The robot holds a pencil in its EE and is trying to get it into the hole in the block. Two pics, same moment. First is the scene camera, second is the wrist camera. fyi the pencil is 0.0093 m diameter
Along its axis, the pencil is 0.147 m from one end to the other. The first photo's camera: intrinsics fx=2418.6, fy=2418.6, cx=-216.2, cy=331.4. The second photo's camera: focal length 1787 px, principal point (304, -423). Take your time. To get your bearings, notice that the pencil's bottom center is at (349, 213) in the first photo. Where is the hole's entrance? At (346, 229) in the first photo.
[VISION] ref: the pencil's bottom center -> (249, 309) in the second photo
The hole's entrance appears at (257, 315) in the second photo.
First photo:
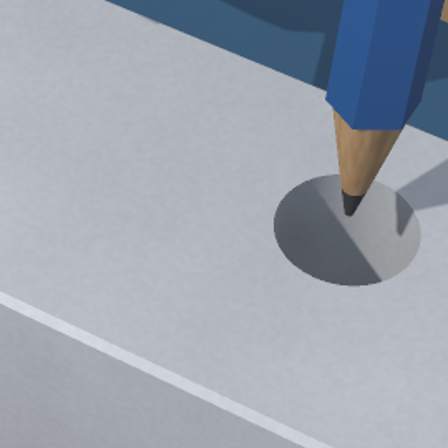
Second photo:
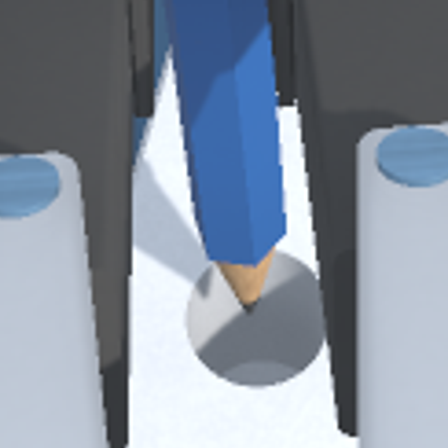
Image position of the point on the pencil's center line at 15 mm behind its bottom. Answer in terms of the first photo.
(370, 111)
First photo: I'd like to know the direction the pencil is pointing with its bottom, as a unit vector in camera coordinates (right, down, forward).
[0.04, 0.63, 0.78]
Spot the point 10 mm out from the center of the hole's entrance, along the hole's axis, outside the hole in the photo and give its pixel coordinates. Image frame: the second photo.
(256, 266)
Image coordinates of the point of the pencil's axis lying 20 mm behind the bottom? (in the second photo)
(238, 206)
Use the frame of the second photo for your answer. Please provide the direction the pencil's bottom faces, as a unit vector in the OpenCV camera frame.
[0.04, 0.76, 0.65]
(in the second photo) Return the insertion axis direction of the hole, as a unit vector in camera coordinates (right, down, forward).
[0.00, 0.76, 0.65]
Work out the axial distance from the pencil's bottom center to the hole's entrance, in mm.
1.6
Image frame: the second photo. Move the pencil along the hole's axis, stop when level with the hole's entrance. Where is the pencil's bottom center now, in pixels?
(250, 317)
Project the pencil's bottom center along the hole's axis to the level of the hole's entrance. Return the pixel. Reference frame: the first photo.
(347, 223)
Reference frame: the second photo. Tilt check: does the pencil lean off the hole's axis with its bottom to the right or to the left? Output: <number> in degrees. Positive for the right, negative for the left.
2
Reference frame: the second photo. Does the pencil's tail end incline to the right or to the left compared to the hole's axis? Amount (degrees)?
2° left
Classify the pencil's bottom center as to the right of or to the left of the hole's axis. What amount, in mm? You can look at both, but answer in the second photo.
0.8 mm left
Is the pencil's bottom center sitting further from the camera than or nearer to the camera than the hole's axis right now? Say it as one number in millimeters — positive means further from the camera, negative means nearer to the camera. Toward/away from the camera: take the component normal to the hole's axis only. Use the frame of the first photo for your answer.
0.8
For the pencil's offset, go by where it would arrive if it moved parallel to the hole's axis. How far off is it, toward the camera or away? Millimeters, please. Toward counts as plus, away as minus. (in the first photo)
-0.8 mm
